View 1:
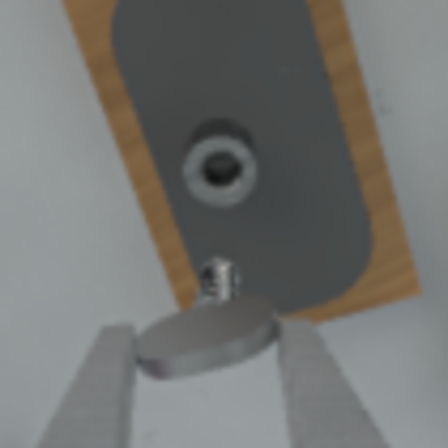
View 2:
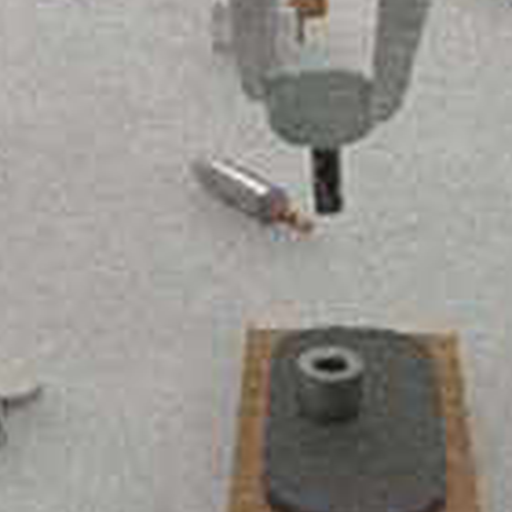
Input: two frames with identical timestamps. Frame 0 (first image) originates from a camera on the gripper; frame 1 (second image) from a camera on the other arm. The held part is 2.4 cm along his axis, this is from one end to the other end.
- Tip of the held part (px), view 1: (220, 276)
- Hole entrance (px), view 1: (220, 171)
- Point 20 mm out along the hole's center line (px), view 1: (220, 221)
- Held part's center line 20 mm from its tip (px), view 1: (204, 347)
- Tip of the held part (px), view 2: (329, 210)
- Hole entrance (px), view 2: (330, 363)
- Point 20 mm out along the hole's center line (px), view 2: (334, 257)
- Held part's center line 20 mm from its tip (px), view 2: (321, 91)
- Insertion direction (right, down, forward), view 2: [-0.03, 0.89, 0.46]
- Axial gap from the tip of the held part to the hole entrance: 30.0 mm
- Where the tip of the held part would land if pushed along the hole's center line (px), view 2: (323, 372)
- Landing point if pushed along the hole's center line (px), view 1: (219, 194)

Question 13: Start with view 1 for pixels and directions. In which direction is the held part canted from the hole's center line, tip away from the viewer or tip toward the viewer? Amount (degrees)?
0 degrees

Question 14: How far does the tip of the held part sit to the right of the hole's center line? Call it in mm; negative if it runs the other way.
-0.1

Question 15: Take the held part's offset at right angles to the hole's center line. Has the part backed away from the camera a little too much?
Yes

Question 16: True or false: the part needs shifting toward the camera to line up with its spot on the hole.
True

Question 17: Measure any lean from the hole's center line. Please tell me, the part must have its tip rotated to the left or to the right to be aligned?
To the left.

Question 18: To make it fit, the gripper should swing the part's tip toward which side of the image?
Left

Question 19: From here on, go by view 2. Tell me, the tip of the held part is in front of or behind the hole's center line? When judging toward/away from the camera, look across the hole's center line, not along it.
In front
